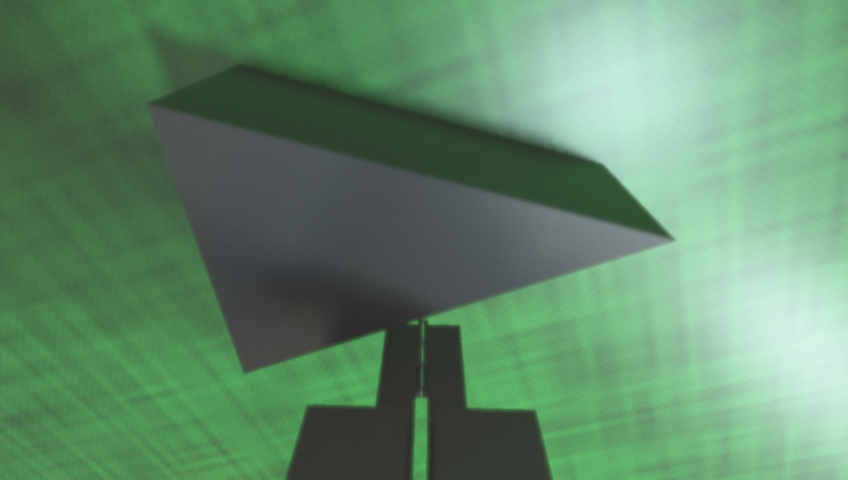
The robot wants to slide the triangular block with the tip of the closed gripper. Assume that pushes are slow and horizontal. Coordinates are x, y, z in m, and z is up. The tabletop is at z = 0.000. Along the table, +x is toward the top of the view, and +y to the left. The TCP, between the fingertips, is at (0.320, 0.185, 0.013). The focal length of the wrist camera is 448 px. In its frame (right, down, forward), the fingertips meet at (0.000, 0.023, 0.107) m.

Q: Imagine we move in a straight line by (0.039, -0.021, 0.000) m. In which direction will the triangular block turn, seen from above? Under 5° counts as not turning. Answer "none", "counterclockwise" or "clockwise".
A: counterclockwise
